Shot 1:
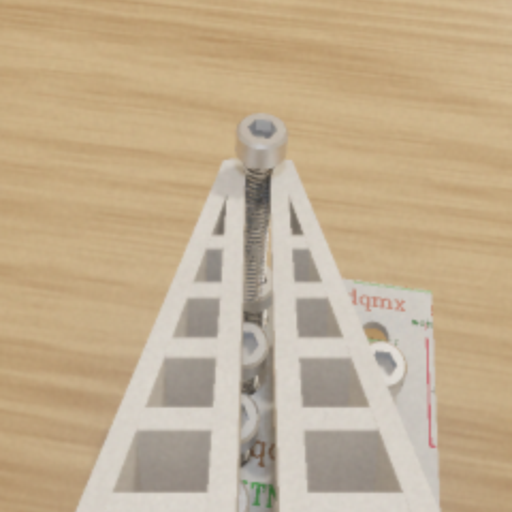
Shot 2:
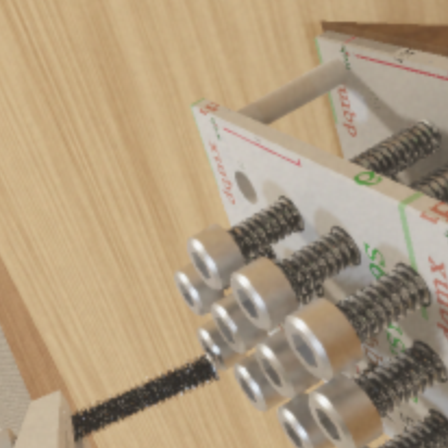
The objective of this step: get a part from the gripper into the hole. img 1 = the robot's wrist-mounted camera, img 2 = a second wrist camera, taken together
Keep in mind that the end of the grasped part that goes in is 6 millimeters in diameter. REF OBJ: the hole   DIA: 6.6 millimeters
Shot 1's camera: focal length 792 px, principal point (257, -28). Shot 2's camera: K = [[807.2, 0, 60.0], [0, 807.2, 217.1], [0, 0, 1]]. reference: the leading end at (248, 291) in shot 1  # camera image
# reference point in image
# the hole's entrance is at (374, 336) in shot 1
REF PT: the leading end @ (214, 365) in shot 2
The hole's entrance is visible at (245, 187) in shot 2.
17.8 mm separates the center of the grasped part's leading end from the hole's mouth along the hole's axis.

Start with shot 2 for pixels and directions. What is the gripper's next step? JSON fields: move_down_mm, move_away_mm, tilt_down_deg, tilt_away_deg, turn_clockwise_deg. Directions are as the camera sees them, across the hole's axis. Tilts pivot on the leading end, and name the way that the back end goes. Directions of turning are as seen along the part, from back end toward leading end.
{"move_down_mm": -24.1, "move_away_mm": -14.0, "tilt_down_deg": 6, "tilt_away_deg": -7, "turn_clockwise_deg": 0}
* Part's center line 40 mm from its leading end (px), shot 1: (261, 145)
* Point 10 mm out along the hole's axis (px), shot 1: (380, 313)
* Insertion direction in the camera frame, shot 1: [-0.03, 0.77, 0.64]
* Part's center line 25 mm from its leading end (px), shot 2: (87, 421)
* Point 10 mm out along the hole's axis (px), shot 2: (196, 215)
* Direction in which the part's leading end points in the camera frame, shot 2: [0.92, -0.40, 0.00]
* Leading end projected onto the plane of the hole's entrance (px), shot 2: (295, 317)
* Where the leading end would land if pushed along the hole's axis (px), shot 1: (247, 332)
